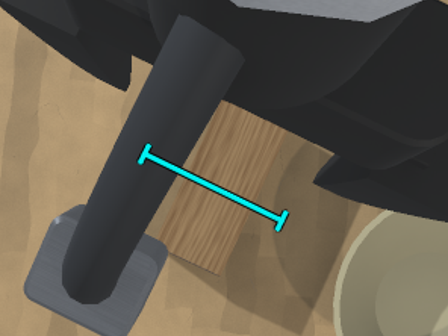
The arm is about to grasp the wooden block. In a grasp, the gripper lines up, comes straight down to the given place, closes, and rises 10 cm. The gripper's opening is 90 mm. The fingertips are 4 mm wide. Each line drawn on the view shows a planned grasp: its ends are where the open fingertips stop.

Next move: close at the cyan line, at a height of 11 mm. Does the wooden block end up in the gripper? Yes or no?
Yes
